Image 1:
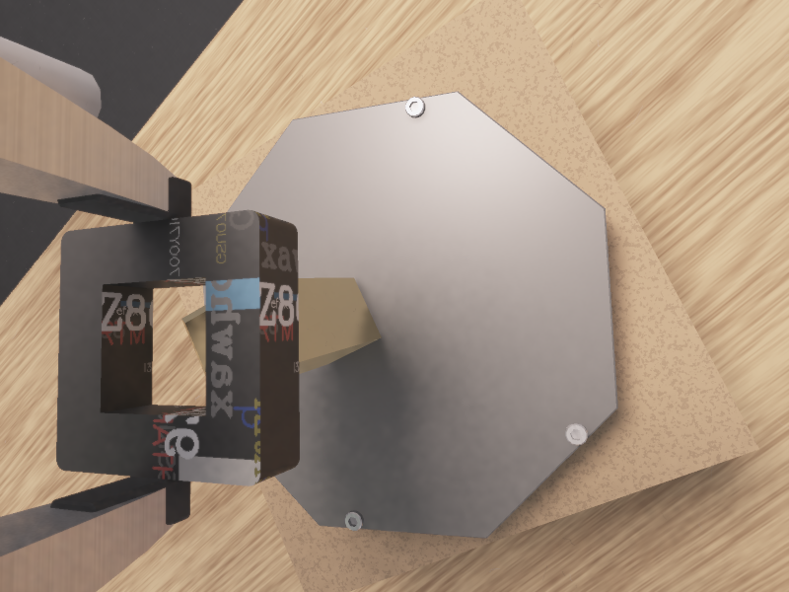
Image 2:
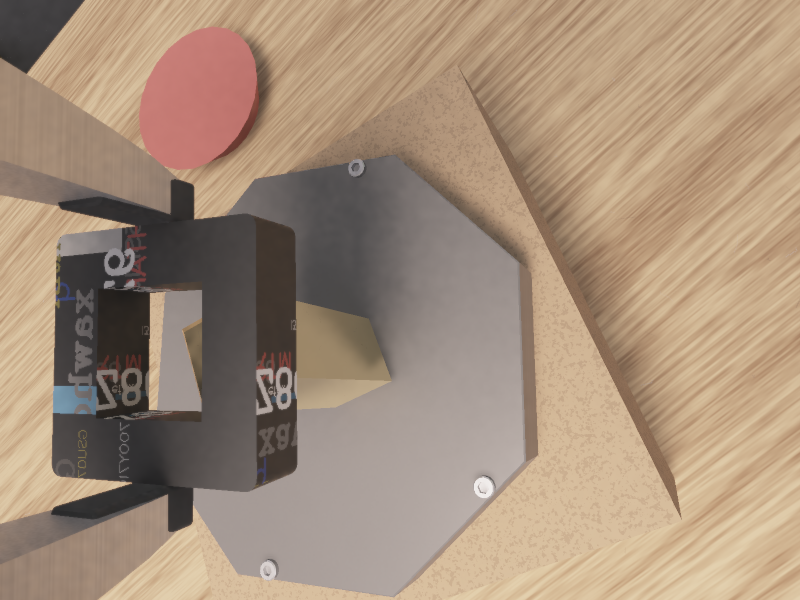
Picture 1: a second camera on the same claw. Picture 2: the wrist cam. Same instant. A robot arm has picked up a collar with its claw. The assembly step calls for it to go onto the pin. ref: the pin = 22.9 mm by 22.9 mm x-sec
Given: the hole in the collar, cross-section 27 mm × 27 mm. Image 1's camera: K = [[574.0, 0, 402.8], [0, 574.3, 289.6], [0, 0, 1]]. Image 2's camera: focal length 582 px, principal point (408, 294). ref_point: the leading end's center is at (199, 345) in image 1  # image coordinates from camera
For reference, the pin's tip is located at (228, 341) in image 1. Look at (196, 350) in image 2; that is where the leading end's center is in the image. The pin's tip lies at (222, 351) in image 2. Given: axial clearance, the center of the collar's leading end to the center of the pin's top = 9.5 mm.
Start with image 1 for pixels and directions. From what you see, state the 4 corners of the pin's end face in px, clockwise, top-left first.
(184, 323), (243, 289), (274, 361), (214, 392)
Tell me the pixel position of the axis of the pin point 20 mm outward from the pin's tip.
(171, 352)
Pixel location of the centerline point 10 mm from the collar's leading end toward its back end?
(166, 346)
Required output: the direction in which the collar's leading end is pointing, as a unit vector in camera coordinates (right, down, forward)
[0.35, 0.06, 0.93]
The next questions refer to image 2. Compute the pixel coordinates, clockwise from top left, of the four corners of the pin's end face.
(183, 332), (241, 299), (263, 372), (202, 403)
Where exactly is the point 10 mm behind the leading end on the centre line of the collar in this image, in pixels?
(163, 351)
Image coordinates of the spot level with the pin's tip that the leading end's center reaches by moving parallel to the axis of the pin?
(225, 352)
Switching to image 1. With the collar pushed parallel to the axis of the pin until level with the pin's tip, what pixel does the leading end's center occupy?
(225, 340)
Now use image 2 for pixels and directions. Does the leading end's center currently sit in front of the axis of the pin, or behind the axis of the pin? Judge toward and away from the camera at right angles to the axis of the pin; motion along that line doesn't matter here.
In front
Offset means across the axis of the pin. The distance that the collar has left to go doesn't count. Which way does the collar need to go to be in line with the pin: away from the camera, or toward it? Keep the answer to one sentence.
It needs to go away from the camera.
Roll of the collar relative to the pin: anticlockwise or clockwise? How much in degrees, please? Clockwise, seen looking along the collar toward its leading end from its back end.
Clockwise, 23°
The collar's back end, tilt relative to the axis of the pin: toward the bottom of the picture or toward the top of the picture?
Down
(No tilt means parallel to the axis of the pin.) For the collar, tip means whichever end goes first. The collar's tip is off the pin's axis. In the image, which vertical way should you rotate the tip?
Down
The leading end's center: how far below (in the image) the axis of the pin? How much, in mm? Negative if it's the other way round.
0.2
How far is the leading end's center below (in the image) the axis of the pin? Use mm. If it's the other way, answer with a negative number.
0.2
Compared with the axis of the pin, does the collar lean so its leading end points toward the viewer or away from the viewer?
Away
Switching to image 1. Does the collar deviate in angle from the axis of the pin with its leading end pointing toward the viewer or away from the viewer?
Toward
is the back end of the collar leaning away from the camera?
yes
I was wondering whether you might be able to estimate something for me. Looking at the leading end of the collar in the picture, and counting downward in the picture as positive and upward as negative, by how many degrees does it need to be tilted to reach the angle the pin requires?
-5°
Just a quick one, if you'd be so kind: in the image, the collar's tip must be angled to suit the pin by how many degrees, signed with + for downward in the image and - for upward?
-5°
